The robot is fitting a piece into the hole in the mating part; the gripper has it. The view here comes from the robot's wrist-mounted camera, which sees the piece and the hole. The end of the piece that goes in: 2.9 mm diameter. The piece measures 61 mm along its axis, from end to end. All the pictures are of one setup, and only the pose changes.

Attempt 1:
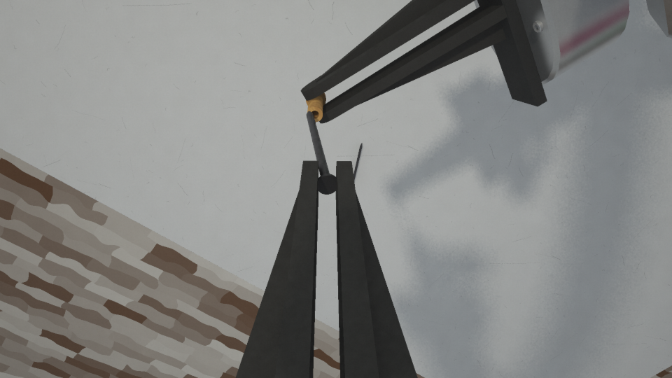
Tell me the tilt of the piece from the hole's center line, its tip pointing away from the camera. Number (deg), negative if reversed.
-3
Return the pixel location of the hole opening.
(314, 114)

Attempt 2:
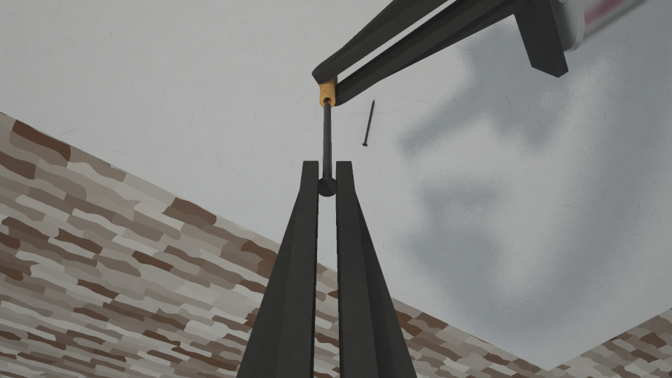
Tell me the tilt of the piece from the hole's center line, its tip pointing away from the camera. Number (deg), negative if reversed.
0
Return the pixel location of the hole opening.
(327, 101)

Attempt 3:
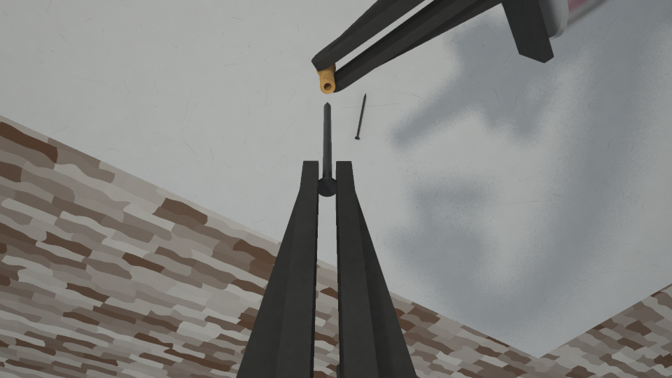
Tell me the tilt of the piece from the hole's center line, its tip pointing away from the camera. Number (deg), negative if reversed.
0
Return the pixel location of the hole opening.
(327, 86)

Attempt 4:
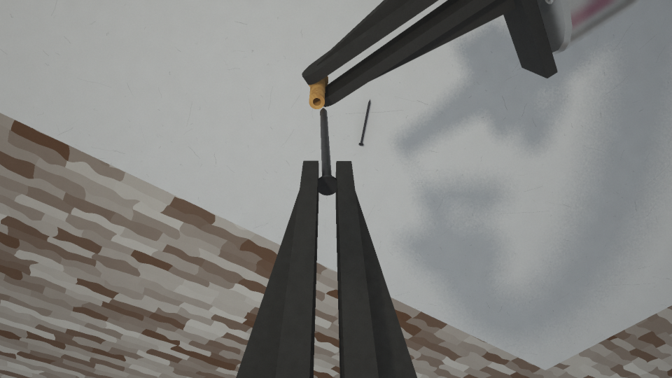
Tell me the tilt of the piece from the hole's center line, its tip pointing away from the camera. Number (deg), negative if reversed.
3
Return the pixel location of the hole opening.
(316, 101)

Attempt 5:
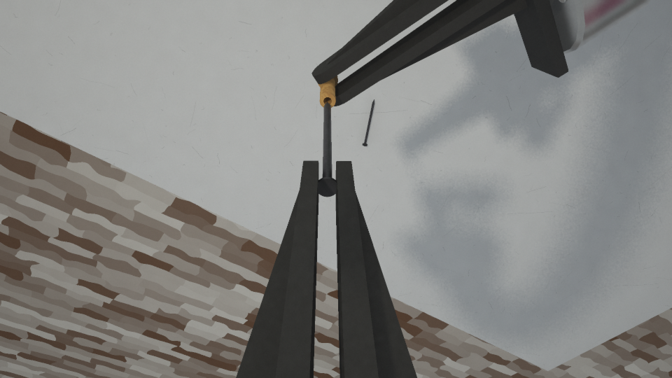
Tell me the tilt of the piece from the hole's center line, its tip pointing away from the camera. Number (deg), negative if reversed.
0
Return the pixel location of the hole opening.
(327, 101)
